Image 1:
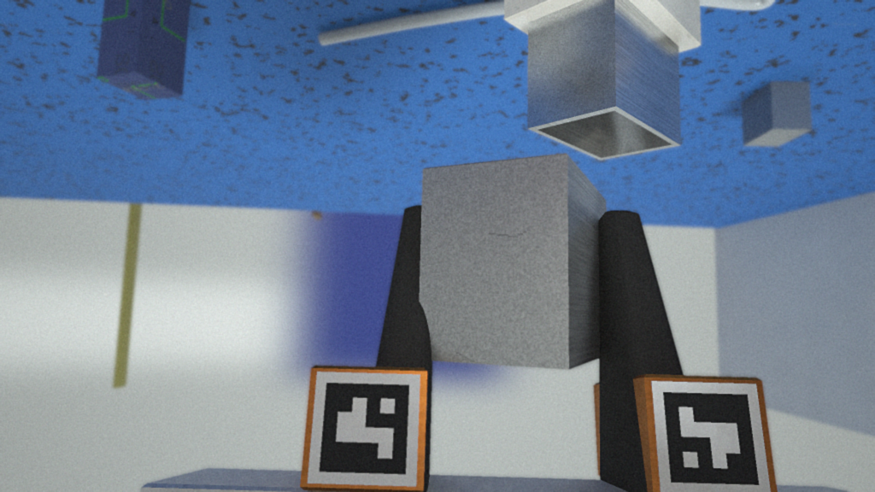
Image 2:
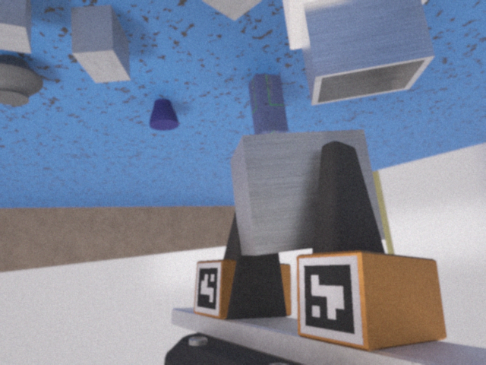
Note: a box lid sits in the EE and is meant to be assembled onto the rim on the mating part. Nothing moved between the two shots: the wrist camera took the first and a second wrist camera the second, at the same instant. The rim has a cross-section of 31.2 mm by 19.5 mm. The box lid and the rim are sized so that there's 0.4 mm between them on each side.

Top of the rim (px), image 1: (607, 137)
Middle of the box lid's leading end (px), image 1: (524, 184)
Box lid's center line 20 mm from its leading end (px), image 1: (523, 292)
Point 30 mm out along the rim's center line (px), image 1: (608, 276)
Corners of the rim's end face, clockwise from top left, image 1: (527, 128), (616, 106), (681, 145), (600, 160)
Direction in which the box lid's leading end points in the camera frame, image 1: [0.02, -0.99, 0.12]
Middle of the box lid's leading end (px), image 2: (291, 145)
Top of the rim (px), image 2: (366, 83)
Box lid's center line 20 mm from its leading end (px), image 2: (301, 209)
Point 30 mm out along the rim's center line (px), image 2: (385, 181)
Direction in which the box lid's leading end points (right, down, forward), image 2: [-0.11, -0.97, 0.19]
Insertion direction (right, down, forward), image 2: [-0.11, -0.98, 0.19]
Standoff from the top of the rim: 14.3 mm
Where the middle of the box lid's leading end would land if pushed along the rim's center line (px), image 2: (285, 103)
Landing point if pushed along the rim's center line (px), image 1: (524, 111)
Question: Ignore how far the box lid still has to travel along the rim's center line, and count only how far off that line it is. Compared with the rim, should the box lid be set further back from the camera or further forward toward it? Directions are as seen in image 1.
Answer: Further back
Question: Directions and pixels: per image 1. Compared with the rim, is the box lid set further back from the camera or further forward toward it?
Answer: Further forward
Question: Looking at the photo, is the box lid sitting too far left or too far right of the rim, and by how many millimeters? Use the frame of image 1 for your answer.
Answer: Too far left, 16.1 mm
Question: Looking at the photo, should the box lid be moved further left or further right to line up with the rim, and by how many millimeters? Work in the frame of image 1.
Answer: Further right, 16.1 mm
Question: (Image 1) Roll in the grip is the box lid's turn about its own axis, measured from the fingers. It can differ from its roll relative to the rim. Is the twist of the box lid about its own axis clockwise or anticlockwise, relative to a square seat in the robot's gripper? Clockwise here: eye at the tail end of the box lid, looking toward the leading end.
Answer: Anticlockwise
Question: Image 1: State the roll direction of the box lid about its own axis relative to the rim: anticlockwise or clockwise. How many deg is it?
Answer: Clockwise, 18 degrees
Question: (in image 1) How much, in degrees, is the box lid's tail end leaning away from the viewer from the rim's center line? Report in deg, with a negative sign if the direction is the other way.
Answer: 0
